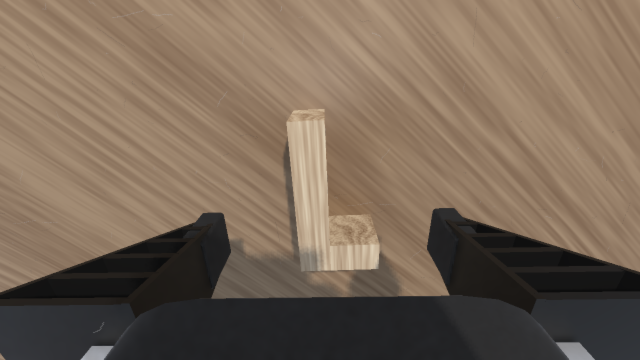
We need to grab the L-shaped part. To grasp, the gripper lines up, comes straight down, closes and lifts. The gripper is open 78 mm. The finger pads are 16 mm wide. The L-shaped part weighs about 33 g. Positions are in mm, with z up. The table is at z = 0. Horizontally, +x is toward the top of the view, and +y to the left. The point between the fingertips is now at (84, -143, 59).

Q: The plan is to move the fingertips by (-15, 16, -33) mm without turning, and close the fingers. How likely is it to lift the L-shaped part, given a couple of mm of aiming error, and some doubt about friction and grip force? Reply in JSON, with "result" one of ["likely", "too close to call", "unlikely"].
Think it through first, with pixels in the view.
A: Open fingertips: (223, 219) and (371, 216)
Their height above the table: 26 mm
Way in: clear.
The fingers overlap it by 5 mm from their tips.
Width at the pads: 16 mm
Once gripped, the pads press on it head-on.
Weight: about 33 g
Center of mass: (322, 204), 5 mm horizontally from the middle of where it's gripped
The pads can hold that.
Answer: {"result": "likely"}
